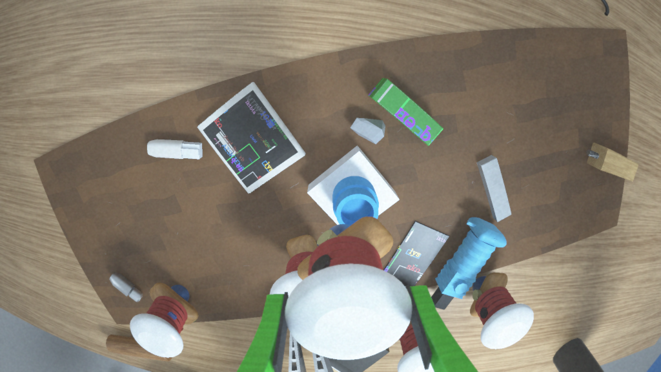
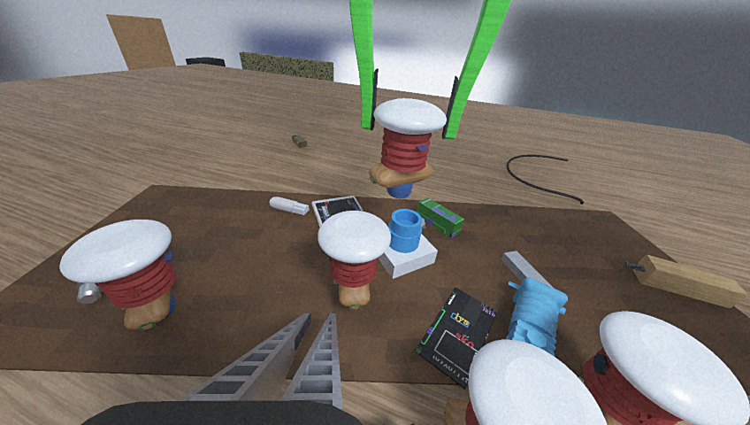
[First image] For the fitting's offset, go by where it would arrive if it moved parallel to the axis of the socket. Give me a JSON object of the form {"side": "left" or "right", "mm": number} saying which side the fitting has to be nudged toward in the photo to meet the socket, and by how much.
{"side": "right", "mm": 11}

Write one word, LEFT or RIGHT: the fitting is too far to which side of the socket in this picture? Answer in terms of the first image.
LEFT

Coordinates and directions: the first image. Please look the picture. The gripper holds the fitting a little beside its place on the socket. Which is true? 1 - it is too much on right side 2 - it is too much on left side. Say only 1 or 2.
2

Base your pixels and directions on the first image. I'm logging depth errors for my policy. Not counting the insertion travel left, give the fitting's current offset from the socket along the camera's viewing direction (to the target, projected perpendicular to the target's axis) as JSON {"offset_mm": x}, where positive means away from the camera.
{"offset_mm": 1}

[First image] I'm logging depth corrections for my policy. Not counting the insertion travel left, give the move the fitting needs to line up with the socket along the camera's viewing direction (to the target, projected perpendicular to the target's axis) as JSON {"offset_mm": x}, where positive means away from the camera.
{"offset_mm": -1}
